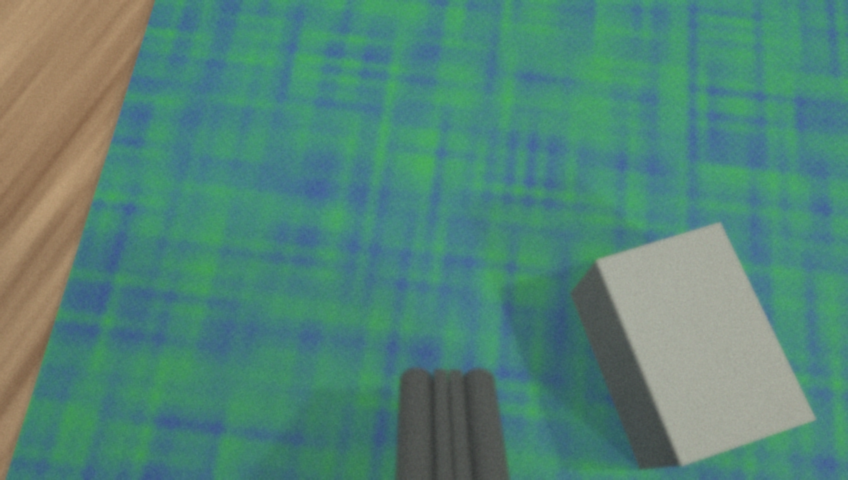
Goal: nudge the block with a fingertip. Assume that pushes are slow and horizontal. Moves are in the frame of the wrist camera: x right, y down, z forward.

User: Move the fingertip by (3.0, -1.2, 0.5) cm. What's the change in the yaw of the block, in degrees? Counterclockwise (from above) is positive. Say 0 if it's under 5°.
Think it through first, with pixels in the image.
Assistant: The push goes from (445, 422) to (640, 334).
In the image, it goes mostly right.
The center of mass is at (679, 349). Projected to the push's height, it's at (690, 342).
The push's line passes above the center of mass.
Pushing right, above the center of mass, turns it clockwise.
Answer: -18
